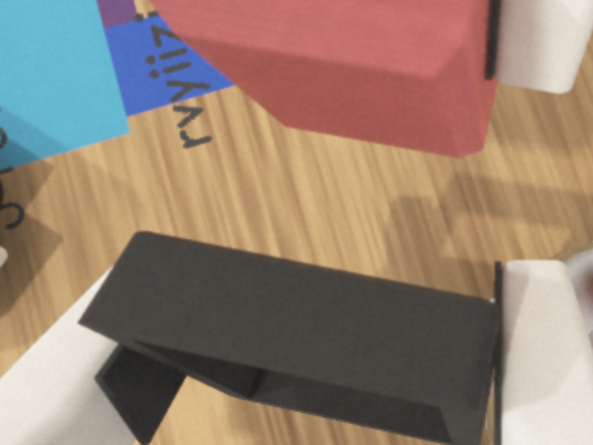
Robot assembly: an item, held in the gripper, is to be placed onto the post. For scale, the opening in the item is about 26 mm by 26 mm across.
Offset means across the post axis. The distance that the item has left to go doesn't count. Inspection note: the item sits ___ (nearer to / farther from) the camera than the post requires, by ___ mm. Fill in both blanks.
Farther from, 16 mm
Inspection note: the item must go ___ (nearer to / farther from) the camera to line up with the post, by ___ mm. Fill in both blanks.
Nearer to, 16 mm
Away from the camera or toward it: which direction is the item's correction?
Toward the camera.
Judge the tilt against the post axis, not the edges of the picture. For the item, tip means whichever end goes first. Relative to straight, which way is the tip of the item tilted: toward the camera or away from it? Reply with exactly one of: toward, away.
away
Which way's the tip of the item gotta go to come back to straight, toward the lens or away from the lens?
Toward
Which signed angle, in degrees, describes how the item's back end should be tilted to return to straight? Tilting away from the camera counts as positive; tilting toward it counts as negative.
+17°
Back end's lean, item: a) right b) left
b
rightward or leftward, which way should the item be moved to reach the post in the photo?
leftward
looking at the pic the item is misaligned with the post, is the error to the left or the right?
to the right
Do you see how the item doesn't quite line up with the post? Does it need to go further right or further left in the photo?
It needs to go further left.
